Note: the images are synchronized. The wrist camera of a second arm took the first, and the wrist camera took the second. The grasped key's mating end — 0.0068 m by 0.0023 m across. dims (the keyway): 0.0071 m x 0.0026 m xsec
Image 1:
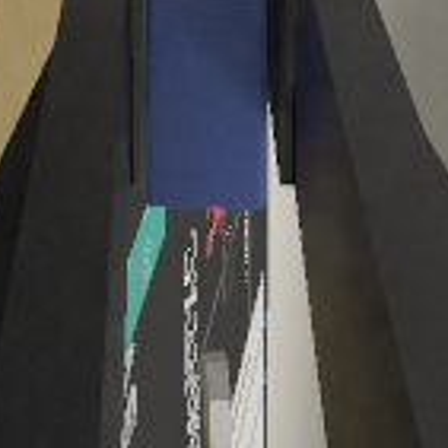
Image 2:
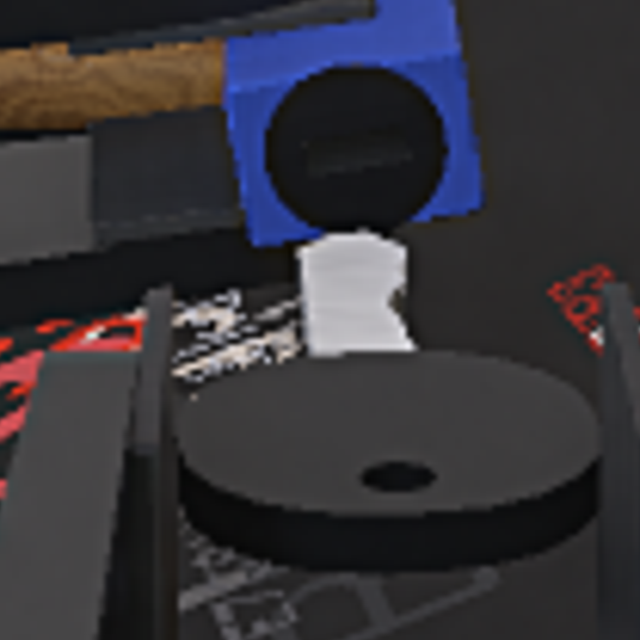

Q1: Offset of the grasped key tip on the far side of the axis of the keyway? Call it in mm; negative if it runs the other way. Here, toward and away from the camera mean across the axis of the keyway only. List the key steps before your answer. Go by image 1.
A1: Image 1: leading end at [215, 356], keyway at [207, 173]
Image 2: leading end at [350, 249], keyway at [355, 150]
Let g be the gap along the axis, d the offset away from image 1's camera, and s the offset to the right in image 1
s ≈ 1.0 mm
In image 1 it looks 19.0 mm out along the axis: 0.9 g - 0.43 d = 19.0
In image 2 it looks -0.8 mm across the axis (right is positive): 1.0 d - 0.07 s = -0.8
Solving: g = 20.8 mm, d = -0.7 mm
So: -0.7
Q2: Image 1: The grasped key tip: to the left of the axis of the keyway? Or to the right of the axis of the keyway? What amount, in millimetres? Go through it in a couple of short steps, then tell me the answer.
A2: Leading end at [215, 356], keyway at [207, 173]
Gap along the axis ≈ 20.8 mm
Pushed straight in, it lands at [216, 176]
Its miss has a component of 9.1 px right
Scale that way ≈ 9.45 px/mm
Offset = 9.1 / 9.45 = 1.0 mm
So: right, 1.0 mm
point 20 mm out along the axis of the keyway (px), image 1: [206, 346]
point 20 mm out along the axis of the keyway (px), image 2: [363, 258]
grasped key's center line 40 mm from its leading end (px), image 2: [397, 506]
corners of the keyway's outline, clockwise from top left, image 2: [302, 141], [403, 124], [409, 159], [308, 176]
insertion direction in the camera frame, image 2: [-0.04, -0.26, 0.96]
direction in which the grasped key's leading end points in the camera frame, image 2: [-0.08, -0.23, 0.97]
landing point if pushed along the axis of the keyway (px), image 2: [343, 139]
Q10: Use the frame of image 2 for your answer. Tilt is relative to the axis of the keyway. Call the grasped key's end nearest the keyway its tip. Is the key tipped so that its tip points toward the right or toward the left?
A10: Its tip points toward the left.
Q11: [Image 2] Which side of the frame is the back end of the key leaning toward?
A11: Right
